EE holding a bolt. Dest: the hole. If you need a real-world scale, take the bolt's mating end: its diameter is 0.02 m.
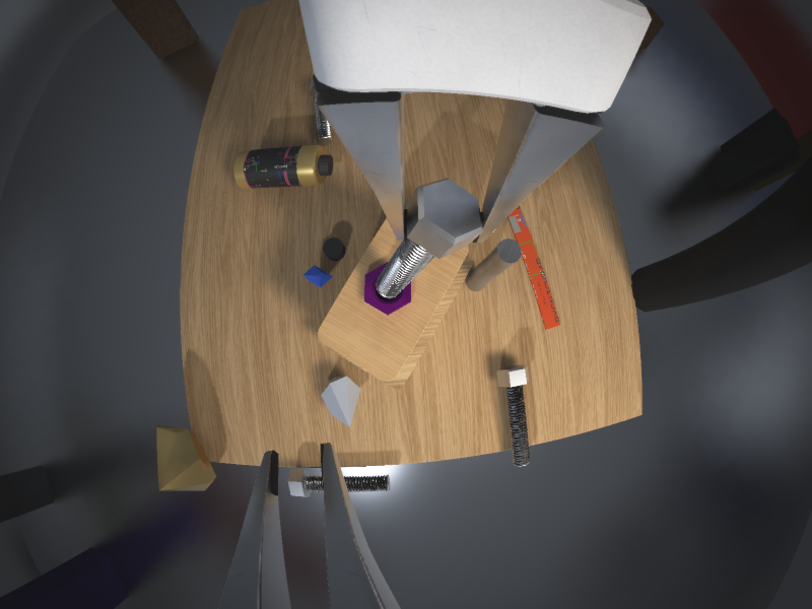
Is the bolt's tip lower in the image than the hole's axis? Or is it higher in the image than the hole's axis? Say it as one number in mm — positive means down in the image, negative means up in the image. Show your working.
Tip at [388, 285], hole at [387, 287]
Gap along the axis ≈ 6.2 mm
Pushed straight in, it lands at [388, 287]
Its miss has a component of 0.7 px up in the image
Scale that way ≈ 1.28 px/mm
Offset = 0.7 / 1.28 = 0.5 mm
Answer: -0.5

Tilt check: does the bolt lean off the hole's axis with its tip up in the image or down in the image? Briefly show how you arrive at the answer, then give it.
Tip at [388, 285]
50 mm back along its center line: [408, 260]
If it were straight, that would be at [383, 271]
The difference has a component of 12.4 px up in the image
At about 1.61 px/mm, that's 12.4 / 1.61 = 7.7 mm
Its rear end leans asin(7.7 / 50) = 9° that way, so its tip points down in the image
Answer: down

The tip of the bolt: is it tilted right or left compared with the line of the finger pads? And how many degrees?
left, 18 degrees

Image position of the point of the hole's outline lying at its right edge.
[401, 287]
